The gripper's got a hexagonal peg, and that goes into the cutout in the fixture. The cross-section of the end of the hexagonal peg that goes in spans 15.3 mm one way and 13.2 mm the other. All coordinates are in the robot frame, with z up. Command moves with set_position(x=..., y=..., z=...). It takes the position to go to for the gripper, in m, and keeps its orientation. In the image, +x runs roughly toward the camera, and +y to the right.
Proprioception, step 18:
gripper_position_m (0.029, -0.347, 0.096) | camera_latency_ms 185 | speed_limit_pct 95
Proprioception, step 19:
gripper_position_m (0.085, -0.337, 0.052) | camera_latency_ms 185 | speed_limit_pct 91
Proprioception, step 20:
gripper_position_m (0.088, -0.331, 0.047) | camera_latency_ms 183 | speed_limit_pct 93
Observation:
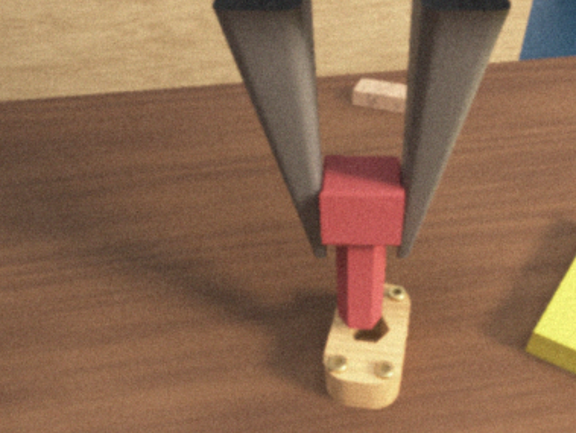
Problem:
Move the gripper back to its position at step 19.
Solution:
set_position(x=0.085, y=-0.337, z=0.052)
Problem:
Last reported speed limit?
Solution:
93%
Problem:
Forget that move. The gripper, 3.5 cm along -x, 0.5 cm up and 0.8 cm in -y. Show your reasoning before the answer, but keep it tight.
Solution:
Now at (0.088, -0.331, 0.047)
Move by (-0.035, -0.008, 0.005)
x: 0.088 - 0.035 = 0.053
y: -0.331 - 0.008 = -0.339
z: 0.047 + 0.005 = 0.052
Answer: set_position(x=0.053, y=-0.339, z=0.052)
